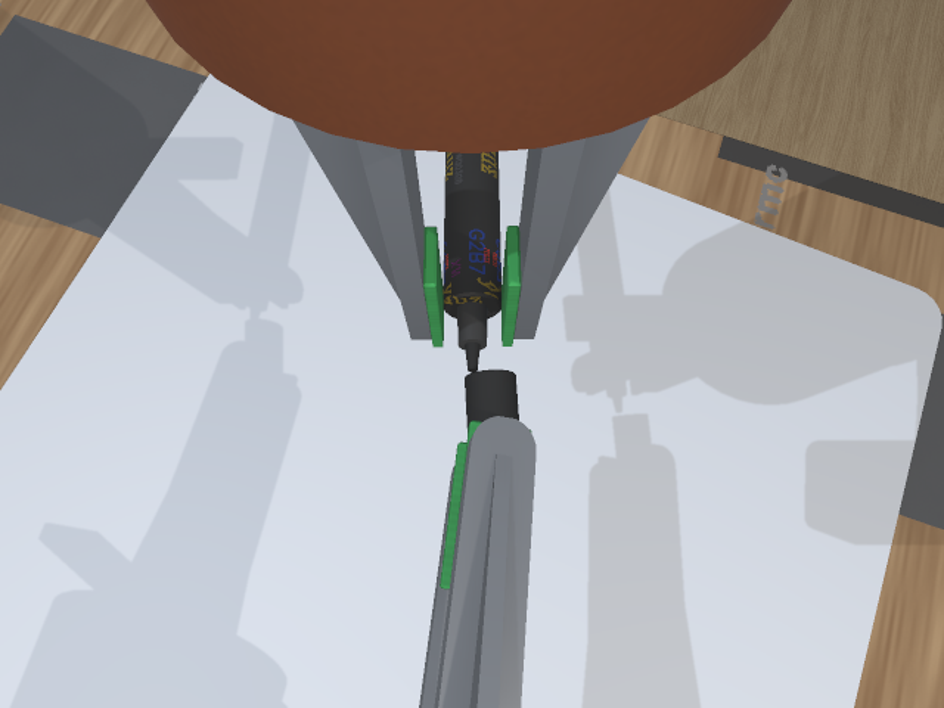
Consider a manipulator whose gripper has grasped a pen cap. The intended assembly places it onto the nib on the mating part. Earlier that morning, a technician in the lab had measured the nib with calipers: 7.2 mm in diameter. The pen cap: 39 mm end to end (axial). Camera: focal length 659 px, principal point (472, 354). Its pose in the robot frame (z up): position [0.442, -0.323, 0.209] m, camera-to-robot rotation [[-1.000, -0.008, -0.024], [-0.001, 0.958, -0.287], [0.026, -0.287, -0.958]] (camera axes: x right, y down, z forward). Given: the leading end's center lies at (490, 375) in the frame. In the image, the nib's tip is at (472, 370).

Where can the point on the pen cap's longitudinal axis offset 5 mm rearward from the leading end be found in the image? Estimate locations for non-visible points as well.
(491, 397)
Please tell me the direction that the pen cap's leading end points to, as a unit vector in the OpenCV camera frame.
[-0.06, -0.96, 0.26]
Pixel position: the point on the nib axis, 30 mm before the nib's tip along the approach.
(473, 506)
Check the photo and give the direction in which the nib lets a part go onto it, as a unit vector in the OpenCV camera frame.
[0.00, -0.92, 0.40]
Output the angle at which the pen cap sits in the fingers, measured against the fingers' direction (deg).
14
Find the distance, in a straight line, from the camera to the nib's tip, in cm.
14.7 cm
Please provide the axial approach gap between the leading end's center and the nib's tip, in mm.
1.0
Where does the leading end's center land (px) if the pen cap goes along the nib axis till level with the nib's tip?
(489, 371)
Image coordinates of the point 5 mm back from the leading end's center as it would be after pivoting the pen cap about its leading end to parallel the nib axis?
(490, 396)
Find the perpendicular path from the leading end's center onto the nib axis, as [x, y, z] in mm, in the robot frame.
[3.9, 0.0, 0.4]
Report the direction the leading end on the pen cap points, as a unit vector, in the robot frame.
[0.06, -1.00, 0.03]
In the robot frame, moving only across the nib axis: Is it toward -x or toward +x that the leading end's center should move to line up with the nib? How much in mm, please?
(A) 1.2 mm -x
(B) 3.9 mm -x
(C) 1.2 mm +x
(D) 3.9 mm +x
D
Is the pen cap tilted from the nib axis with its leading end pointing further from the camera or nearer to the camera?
nearer
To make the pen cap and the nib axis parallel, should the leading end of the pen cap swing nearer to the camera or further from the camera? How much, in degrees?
9° further
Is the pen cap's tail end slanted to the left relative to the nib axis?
no
